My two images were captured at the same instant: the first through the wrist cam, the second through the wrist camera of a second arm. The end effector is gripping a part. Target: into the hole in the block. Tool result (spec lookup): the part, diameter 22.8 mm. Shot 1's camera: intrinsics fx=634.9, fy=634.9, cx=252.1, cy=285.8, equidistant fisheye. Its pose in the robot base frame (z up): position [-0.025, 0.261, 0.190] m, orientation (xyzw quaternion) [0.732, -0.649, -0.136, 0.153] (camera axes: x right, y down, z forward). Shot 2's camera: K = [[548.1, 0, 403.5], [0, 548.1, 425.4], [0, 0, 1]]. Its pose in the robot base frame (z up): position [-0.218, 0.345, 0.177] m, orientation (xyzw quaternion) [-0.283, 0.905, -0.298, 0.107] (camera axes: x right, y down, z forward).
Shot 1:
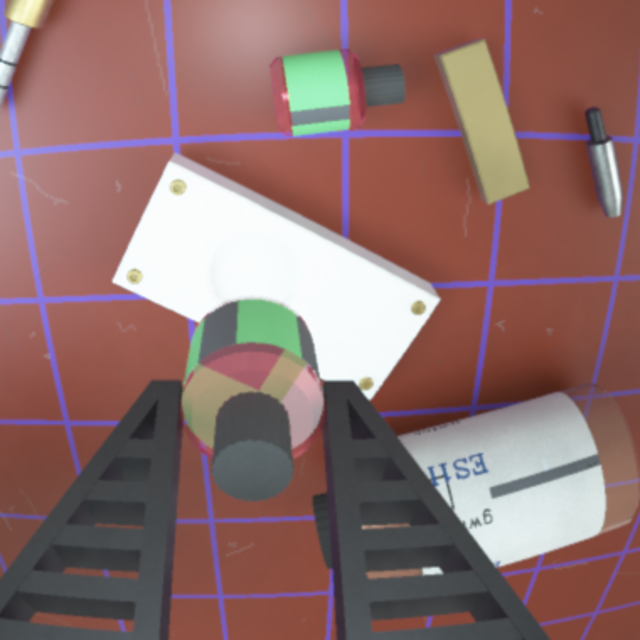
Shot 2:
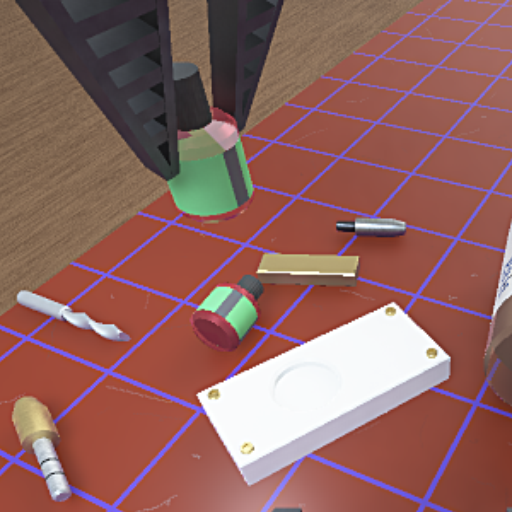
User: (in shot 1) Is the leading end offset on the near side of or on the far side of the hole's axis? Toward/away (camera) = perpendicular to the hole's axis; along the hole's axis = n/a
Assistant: Near side
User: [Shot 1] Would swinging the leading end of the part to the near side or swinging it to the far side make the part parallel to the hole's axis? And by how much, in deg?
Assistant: 0°
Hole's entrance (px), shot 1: [253, 278]
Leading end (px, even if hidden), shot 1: [252, 346]
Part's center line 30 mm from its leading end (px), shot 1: [252, 445]
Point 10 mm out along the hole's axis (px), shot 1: [253, 291]
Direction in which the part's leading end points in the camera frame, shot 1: [0.00, -0.40, 0.92]
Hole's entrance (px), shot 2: [305, 383]
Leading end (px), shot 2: [217, 204]
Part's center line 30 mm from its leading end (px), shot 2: [183, 97]
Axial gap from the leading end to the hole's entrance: 0.0729 m
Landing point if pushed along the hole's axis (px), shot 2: [270, 369]
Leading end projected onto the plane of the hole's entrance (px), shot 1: [252, 224]
